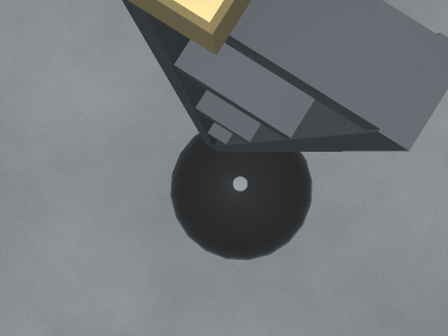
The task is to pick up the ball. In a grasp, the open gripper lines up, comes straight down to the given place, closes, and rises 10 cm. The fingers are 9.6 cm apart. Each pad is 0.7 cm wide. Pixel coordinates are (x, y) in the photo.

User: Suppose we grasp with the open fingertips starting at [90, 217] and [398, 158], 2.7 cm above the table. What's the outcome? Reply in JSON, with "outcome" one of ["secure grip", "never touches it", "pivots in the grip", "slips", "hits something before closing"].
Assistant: {"outcome": "secure grip"}
